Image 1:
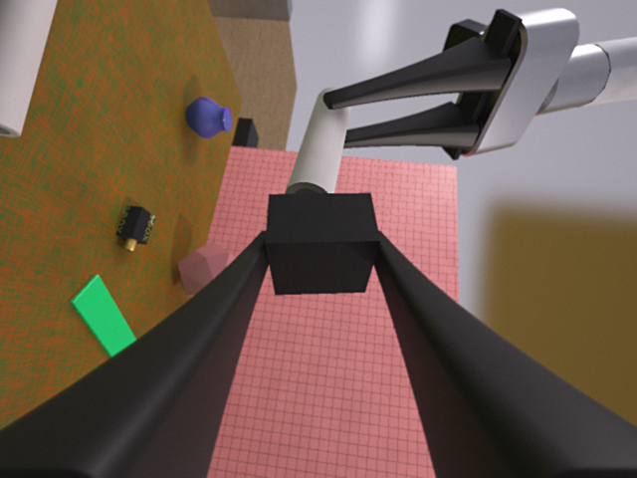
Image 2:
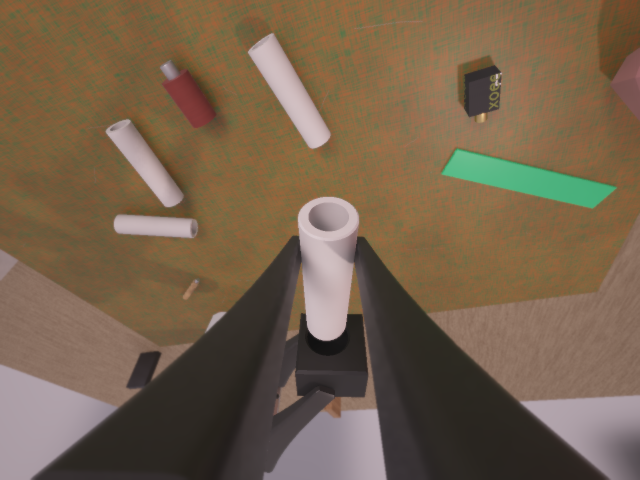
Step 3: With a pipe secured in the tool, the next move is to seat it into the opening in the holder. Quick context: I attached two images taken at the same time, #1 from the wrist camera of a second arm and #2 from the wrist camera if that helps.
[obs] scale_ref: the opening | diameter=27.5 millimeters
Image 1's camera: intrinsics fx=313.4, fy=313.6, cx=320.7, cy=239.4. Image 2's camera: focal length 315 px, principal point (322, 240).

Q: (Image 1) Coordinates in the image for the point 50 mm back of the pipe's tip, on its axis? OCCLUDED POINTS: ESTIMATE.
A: (323, 143)
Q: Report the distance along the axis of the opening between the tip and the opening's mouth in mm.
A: 12 mm
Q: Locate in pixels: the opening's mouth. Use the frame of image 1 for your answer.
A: (312, 219)
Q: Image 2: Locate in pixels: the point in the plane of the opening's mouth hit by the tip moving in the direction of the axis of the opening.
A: (326, 333)
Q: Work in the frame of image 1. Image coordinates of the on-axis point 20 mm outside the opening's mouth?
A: (311, 191)
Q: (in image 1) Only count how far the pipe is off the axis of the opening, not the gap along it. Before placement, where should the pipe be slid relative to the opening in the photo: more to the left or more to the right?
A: It should be slid more to the right.
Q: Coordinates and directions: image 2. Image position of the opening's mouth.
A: (327, 335)
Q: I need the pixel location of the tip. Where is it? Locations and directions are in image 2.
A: (326, 321)
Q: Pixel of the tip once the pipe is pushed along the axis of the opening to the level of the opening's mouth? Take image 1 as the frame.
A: (308, 218)
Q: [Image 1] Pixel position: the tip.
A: (308, 200)
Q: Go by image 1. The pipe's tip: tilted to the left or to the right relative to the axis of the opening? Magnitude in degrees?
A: left, 12 deg
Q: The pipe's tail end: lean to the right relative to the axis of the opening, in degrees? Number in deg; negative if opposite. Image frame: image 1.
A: +12
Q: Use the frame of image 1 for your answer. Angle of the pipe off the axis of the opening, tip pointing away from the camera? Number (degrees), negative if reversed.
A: -1
